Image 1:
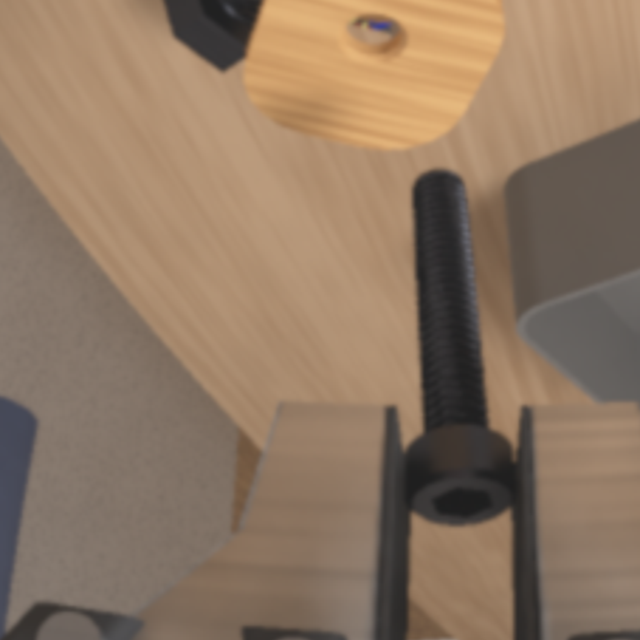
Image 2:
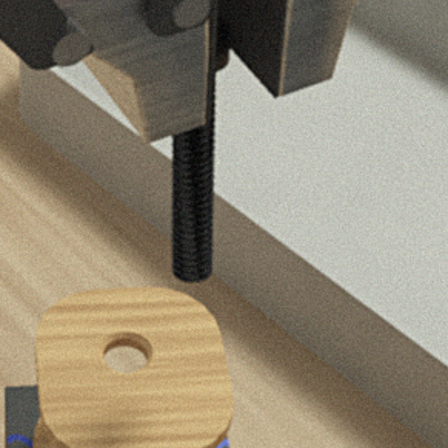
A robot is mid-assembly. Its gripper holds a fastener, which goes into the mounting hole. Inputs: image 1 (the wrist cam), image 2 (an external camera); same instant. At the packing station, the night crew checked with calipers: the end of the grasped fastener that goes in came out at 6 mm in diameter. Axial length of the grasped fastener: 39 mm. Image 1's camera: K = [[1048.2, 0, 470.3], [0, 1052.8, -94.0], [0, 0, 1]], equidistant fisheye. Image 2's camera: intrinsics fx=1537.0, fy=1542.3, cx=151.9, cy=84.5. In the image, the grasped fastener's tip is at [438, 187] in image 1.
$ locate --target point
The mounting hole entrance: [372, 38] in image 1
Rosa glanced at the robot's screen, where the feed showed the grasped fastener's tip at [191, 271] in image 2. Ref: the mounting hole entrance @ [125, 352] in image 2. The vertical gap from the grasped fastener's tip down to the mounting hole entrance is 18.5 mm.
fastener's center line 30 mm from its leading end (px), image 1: [455, 414]
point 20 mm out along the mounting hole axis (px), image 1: [369, 173]
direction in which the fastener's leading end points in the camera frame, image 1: [-0.07, -0.45, 0.89]
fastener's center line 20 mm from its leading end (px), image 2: [193, 152]
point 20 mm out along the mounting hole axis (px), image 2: [133, 257]
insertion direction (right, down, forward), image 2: [-0.06, 0.77, 0.63]
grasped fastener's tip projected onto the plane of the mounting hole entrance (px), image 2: [182, 358]
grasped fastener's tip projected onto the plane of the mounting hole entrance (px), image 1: [434, 65]
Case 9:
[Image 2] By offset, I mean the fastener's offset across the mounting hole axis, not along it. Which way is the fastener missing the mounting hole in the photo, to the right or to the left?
It's missing it to the right.
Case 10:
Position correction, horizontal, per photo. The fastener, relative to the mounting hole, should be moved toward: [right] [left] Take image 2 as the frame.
Left
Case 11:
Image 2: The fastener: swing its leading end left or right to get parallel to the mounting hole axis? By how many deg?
left, 4.4 degrees
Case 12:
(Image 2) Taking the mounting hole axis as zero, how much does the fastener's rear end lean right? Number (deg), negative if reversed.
-4.4
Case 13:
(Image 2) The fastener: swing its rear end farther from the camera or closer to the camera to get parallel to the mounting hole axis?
closer
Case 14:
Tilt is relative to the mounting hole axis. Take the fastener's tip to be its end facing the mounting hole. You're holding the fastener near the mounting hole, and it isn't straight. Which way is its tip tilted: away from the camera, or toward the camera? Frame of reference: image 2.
toward
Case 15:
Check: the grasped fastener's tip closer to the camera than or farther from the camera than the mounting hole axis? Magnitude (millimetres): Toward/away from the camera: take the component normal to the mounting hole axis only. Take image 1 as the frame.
farther, 4 mm
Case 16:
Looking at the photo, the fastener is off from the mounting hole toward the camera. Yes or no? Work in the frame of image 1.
No
